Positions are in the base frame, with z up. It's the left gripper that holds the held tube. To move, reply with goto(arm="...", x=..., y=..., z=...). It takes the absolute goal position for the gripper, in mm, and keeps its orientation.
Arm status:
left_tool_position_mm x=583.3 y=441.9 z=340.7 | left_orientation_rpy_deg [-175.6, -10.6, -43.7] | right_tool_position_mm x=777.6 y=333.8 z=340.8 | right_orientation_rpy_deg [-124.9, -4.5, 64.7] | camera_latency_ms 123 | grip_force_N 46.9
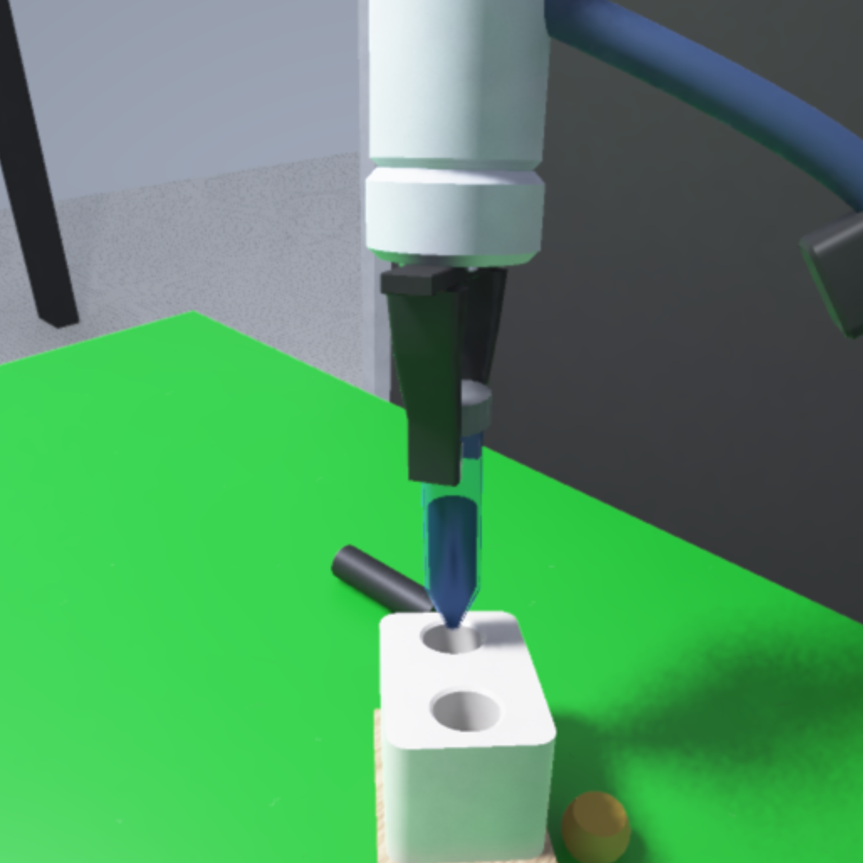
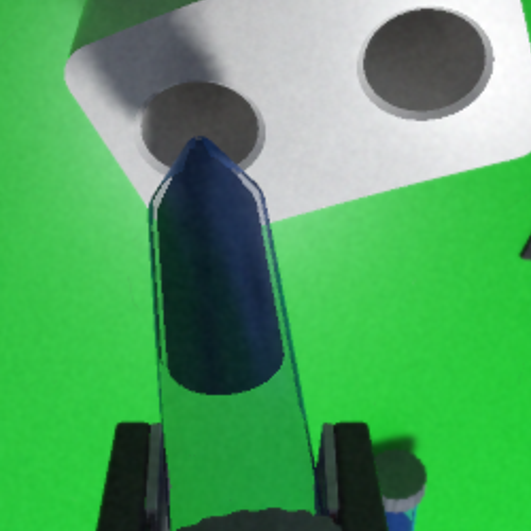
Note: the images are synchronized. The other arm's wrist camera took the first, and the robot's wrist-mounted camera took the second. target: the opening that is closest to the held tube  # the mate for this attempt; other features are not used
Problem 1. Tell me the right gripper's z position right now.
340.8
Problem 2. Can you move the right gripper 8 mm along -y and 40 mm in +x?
goto(arm="right", x=817.6, y=325.8, z=340.8)
